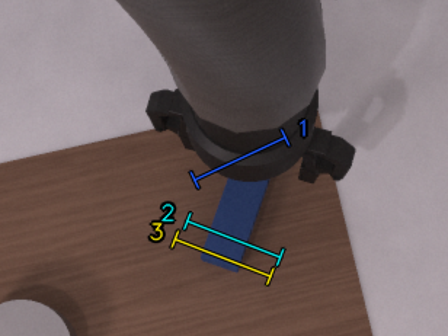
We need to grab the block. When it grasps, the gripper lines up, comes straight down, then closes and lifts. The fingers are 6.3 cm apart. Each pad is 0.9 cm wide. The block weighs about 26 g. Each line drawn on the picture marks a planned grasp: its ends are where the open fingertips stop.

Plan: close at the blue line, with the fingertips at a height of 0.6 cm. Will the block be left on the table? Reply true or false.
true
